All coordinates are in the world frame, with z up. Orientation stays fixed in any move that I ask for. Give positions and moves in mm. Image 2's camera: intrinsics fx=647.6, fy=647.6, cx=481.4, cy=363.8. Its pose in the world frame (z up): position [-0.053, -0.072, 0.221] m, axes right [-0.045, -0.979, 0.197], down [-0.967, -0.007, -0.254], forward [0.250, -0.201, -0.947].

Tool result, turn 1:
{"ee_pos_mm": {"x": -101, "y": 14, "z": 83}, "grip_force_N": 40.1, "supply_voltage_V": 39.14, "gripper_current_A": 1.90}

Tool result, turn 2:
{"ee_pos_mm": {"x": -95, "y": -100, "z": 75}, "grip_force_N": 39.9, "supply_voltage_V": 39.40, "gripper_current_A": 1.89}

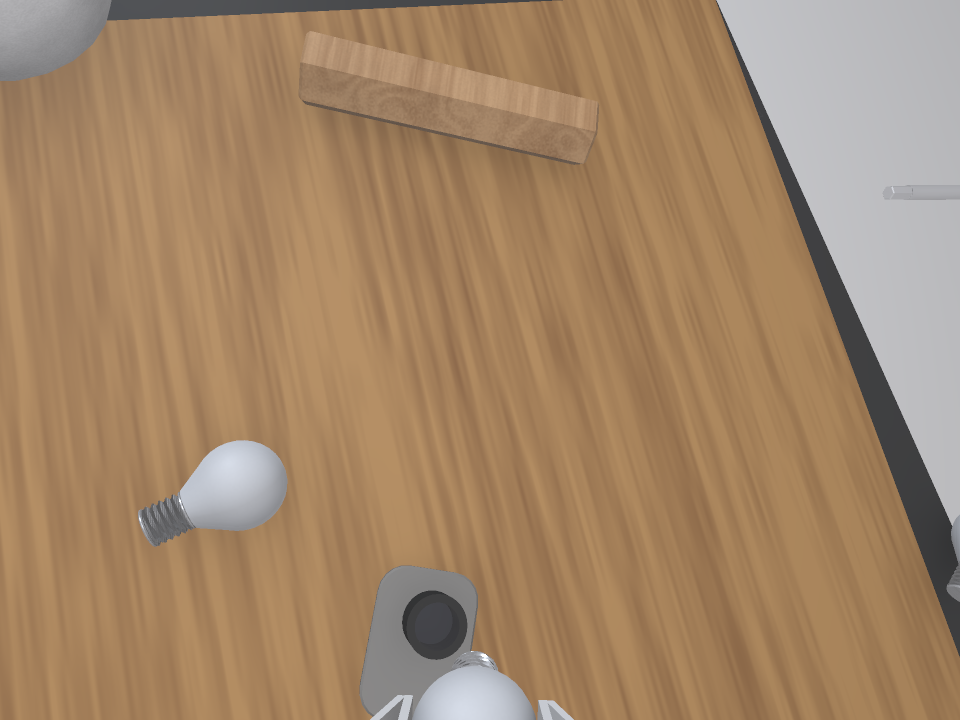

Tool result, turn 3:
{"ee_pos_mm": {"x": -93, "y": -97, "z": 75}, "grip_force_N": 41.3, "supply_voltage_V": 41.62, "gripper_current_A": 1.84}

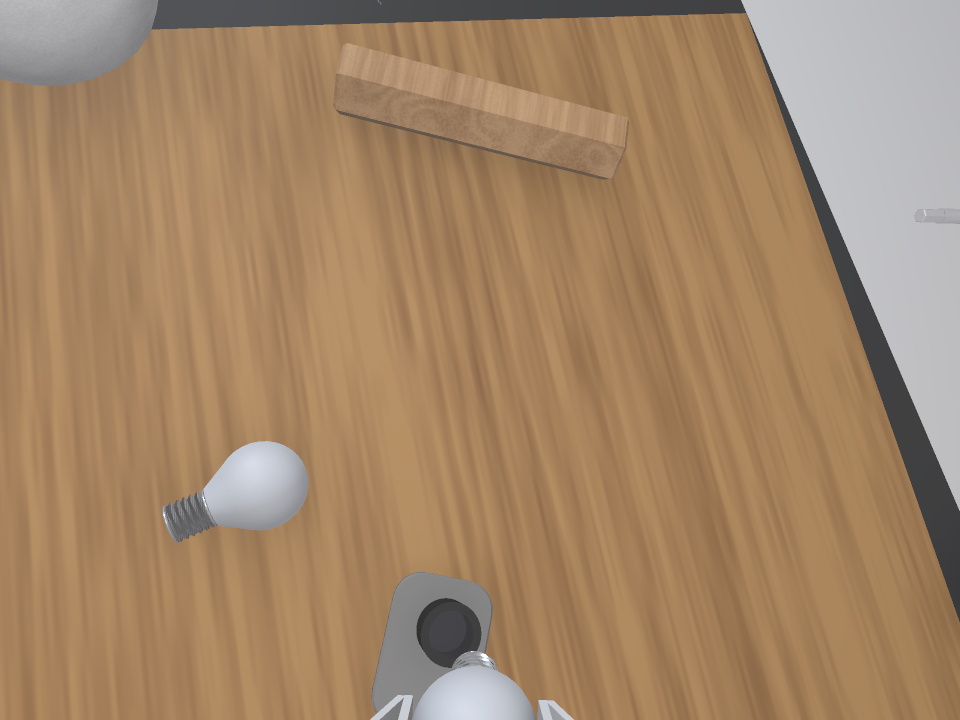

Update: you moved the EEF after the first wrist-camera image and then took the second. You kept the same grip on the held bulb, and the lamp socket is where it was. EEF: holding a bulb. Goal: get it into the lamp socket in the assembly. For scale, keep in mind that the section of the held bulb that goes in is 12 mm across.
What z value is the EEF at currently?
75 mm
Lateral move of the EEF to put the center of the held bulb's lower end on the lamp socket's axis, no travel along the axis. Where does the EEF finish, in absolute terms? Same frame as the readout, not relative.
{"x": -88, "y": -96, "z": 75}
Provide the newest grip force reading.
41.3 N
